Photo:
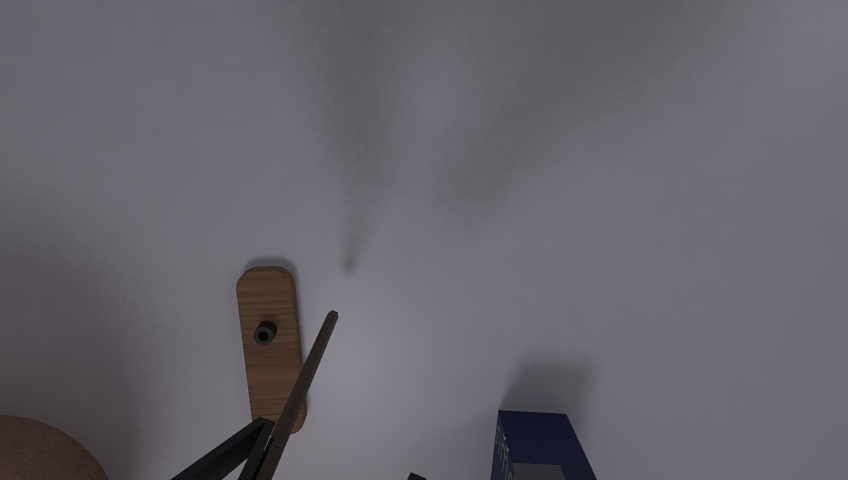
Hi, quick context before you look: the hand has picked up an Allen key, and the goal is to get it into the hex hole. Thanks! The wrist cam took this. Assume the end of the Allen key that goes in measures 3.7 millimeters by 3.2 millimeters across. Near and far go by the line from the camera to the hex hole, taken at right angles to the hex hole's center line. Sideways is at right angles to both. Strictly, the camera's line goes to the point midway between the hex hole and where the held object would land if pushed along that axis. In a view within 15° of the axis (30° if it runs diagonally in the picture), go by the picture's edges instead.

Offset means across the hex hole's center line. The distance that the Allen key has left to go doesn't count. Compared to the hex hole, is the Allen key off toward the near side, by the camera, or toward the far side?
Toward the near side, 20.8 mm.
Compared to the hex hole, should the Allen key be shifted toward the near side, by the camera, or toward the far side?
Toward the far side, 20.8 mm.
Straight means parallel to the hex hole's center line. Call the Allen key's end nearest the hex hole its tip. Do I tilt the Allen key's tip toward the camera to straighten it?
No.
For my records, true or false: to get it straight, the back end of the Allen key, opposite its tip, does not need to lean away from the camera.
True
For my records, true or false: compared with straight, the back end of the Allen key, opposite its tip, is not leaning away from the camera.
False
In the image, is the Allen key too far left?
No
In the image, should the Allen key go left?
Yes
